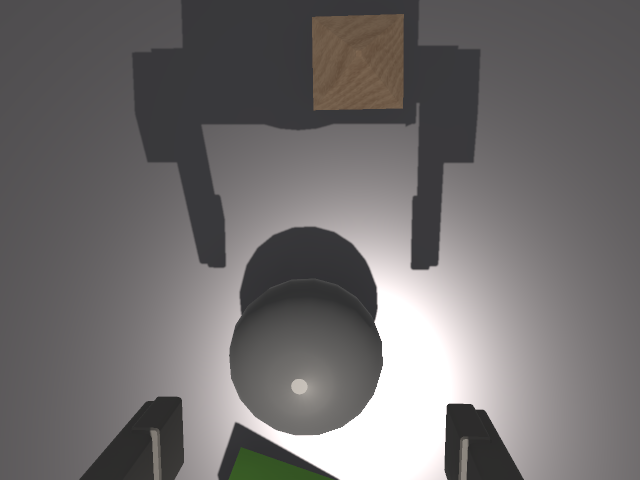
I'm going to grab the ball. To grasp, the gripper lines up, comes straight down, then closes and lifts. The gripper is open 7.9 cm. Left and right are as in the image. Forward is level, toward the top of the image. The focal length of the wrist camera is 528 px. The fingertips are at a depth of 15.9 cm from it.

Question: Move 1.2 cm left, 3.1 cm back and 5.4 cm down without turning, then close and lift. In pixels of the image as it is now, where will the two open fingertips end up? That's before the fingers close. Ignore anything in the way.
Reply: (197, 436) and (388, 441)

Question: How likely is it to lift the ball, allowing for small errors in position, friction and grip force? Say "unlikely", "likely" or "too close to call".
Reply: unlikely

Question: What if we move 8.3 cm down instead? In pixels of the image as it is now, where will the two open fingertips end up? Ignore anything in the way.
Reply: (239, 341) and (412, 344)

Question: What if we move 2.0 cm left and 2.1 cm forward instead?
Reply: (116, 361) and (379, 367)

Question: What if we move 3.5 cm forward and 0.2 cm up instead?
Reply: (176, 322) and (450, 327)

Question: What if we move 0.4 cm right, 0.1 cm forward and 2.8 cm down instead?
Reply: (219, 390) and (443, 396)

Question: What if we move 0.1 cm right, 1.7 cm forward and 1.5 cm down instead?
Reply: (198, 360) and (440, 365)

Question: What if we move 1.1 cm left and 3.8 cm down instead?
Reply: (184, 380) and (395, 385)

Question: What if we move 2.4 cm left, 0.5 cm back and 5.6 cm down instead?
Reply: (167, 373) and (358, 377)
